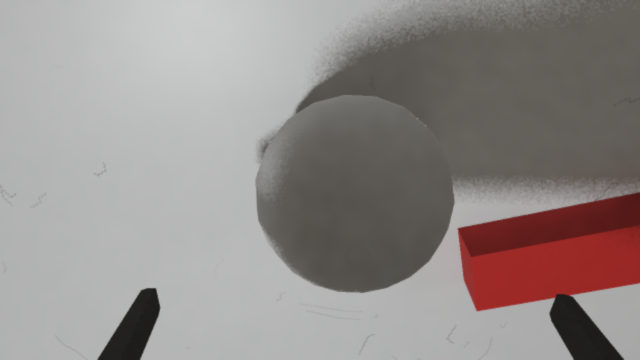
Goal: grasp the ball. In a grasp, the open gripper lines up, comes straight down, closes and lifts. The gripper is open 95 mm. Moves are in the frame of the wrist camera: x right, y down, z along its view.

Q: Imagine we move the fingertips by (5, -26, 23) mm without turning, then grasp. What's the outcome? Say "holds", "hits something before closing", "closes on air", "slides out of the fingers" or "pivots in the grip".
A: holds

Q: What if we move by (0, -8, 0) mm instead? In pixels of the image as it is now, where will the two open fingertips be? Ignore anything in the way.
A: (158, 263) and (552, 269)

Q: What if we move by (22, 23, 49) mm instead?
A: (271, 324) and (541, 328)

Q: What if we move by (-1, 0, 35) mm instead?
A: (197, 268) and (493, 273)
